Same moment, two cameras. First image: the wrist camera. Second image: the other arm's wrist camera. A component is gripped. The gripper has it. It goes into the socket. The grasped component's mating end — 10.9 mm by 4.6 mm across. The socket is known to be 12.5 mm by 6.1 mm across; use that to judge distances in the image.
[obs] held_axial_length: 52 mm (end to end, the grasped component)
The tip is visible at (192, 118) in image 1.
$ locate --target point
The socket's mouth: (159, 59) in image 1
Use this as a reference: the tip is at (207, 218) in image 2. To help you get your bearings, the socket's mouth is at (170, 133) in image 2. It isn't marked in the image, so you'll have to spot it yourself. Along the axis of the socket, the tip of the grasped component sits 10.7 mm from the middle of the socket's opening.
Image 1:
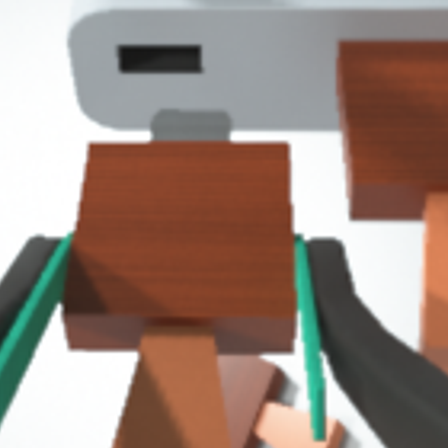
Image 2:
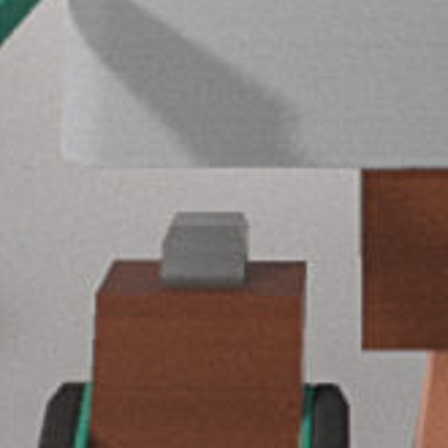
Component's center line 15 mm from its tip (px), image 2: (202, 343)
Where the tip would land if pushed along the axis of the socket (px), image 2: (209, 133)
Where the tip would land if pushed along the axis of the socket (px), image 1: (195, 60)
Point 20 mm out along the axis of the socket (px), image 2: (165, 295)
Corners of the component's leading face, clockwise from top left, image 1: (159, 109), (225, 109), (225, 127), (160, 127)
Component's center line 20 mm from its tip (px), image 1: (185, 248)
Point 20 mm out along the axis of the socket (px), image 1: (150, 174)
